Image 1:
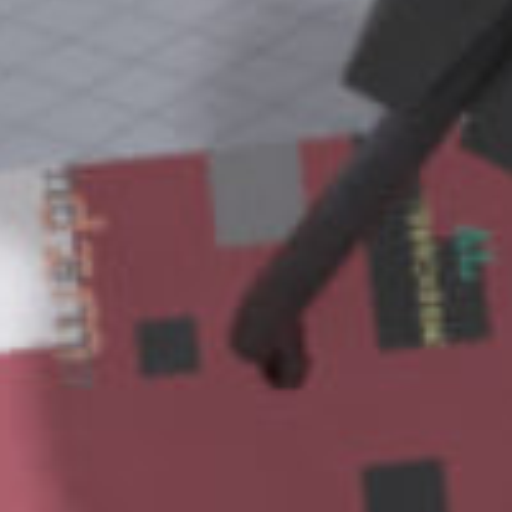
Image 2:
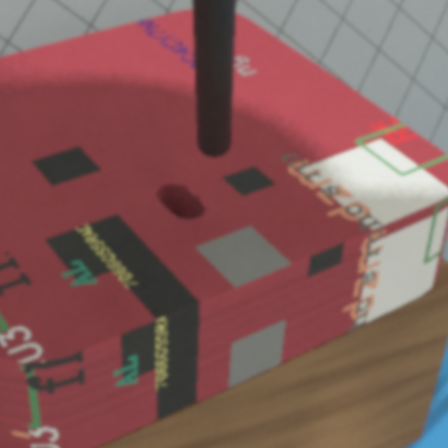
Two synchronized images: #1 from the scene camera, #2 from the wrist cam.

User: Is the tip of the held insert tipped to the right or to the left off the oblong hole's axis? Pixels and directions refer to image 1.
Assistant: Left
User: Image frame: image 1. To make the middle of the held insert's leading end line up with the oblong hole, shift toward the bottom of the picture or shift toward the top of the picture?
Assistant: Down
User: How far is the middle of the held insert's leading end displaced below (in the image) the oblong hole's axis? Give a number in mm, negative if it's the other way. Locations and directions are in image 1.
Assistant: -1.6
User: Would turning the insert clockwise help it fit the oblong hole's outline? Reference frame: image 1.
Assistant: No.
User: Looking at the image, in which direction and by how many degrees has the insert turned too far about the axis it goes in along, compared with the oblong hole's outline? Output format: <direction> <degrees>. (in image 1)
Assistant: clockwise 33
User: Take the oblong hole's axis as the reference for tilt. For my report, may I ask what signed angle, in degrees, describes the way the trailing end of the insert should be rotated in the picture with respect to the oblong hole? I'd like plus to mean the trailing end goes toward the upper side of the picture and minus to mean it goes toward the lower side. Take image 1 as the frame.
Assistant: -25°
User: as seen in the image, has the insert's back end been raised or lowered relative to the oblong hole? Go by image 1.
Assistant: it's been raised.
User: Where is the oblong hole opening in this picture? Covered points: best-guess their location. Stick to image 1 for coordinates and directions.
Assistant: (282, 345)
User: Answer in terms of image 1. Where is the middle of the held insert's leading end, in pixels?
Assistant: (255, 326)
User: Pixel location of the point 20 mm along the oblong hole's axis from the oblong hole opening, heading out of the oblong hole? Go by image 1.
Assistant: (310, 340)
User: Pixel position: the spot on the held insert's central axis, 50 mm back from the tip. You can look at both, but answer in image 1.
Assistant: (451, 78)
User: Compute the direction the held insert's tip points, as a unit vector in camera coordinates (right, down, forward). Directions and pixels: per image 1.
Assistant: [-0.32, 0.59, 0.74]
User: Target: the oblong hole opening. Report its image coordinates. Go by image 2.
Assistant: (180, 200)
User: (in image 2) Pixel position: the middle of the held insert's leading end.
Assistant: (214, 129)
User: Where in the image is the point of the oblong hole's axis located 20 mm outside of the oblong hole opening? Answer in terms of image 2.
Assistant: (183, 86)
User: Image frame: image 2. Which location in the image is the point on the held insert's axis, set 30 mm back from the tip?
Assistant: (214, 12)
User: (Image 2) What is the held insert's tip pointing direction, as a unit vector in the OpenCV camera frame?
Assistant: [0.00, 0.43, 0.90]
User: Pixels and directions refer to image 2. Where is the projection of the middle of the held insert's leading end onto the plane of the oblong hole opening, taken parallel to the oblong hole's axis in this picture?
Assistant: (211, 198)
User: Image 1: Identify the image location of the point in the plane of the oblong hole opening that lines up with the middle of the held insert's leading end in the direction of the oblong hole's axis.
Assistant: (239, 329)
